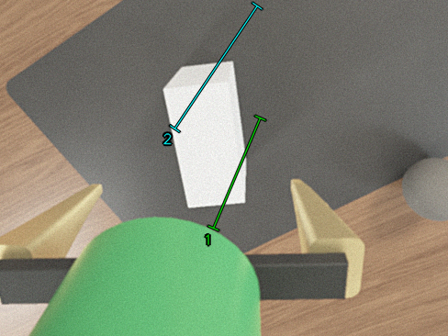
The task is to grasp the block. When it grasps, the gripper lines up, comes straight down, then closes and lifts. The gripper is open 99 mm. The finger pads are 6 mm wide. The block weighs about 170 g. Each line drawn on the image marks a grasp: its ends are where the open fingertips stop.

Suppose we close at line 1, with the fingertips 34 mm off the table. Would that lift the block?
No
